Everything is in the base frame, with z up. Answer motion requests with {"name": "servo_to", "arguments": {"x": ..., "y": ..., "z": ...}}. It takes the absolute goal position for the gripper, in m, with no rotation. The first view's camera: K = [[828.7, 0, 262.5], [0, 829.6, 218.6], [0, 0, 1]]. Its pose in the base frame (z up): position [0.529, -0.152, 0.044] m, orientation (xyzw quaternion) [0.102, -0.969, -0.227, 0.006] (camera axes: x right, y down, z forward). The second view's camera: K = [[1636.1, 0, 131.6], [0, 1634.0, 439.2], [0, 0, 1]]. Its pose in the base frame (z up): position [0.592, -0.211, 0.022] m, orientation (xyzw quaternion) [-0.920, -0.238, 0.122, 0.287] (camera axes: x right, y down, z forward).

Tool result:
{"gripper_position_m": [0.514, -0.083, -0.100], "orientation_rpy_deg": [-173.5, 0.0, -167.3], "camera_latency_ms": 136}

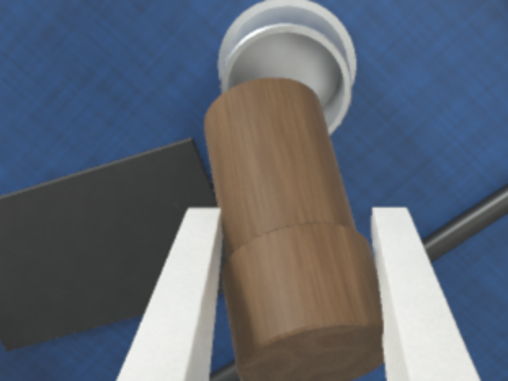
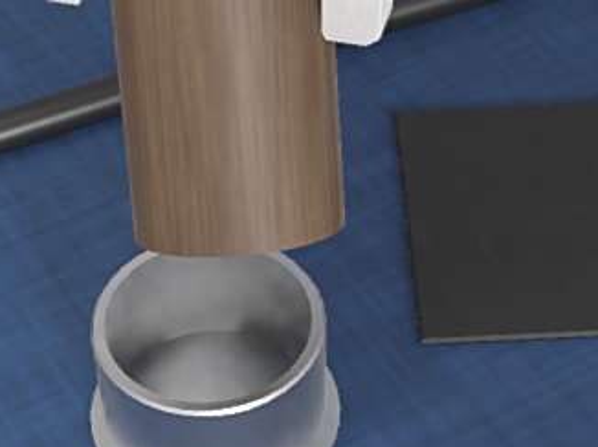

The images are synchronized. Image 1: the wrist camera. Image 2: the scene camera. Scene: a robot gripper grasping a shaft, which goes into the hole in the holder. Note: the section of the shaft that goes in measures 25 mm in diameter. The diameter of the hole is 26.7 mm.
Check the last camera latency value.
136 ms
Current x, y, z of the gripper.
[0.514, -0.083, -0.100]
